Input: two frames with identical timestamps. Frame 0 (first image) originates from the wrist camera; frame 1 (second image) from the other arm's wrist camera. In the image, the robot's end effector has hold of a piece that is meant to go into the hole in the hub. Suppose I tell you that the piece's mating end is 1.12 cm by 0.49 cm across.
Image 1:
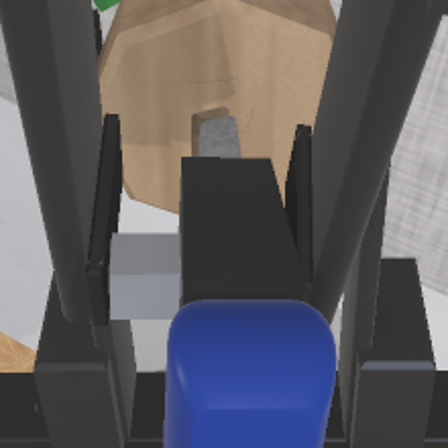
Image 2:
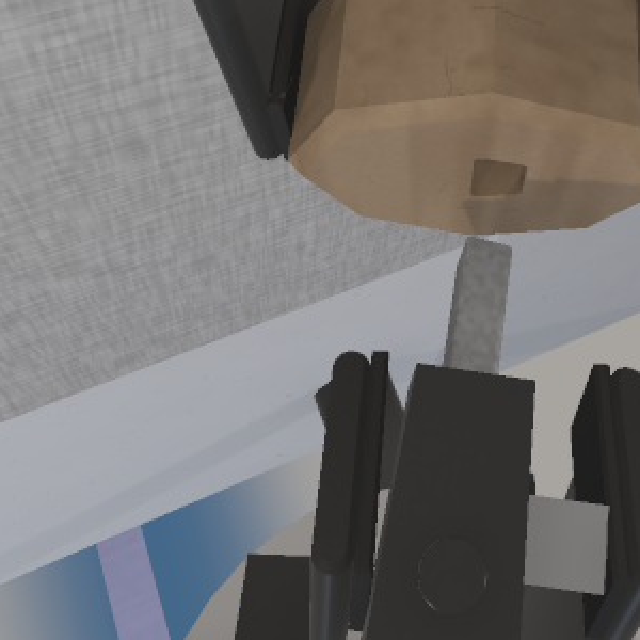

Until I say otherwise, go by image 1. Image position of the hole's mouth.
(210, 140)
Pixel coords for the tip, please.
(215, 147)
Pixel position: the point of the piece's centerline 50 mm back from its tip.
(249, 444)
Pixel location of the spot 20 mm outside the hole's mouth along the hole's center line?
(206, 229)
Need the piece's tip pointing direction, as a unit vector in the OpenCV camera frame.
[-0.06, -0.61, 0.79]
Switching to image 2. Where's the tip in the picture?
(484, 253)
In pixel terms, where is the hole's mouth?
(498, 179)
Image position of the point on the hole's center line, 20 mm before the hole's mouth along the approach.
(491, 380)
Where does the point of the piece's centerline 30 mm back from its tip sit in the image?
(442, 579)
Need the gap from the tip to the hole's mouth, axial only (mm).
7 mm
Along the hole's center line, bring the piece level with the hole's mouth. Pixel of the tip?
(487, 190)
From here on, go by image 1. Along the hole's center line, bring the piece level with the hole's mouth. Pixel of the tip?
(216, 119)
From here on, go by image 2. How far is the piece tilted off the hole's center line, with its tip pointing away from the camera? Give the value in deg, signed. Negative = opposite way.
0
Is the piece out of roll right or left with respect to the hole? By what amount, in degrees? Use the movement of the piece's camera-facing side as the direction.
Right, 3 degrees
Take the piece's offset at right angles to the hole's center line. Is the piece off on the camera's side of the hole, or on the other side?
the other side
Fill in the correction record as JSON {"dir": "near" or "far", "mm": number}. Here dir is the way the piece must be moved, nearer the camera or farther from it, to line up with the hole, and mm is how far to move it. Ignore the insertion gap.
{"dir": "near", "mm": 4}
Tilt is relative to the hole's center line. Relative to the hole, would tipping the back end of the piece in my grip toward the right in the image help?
Yes
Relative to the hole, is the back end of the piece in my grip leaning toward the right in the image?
No
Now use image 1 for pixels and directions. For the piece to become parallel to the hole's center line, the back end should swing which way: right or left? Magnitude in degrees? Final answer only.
Left, 5 degrees
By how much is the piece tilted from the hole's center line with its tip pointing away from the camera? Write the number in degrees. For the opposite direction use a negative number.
0
